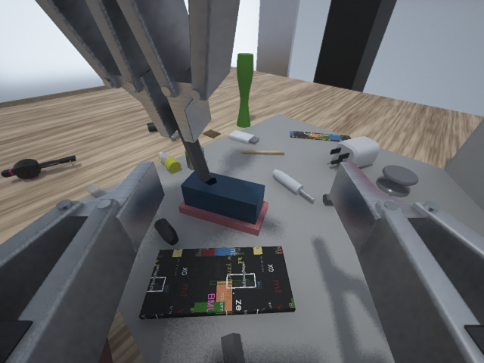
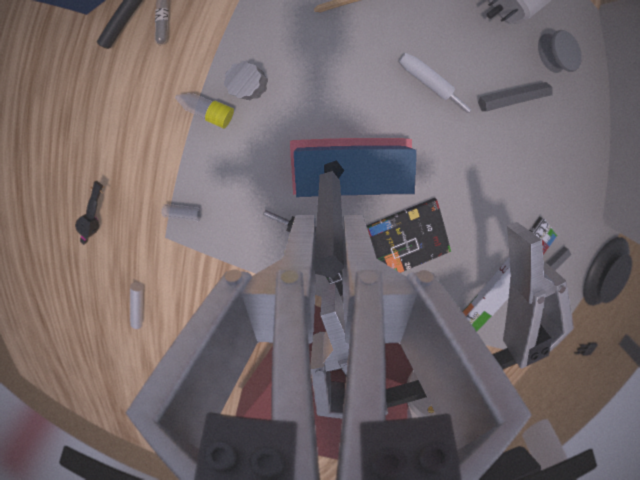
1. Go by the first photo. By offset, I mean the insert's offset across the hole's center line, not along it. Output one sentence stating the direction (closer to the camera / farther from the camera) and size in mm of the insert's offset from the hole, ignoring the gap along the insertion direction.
The insert is 2.0 mm closer to the camera.

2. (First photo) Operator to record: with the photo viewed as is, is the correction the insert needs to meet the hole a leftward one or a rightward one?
Rightward

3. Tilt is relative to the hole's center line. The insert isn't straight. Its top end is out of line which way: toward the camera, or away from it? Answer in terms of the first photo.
toward

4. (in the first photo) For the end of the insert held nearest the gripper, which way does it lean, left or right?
left
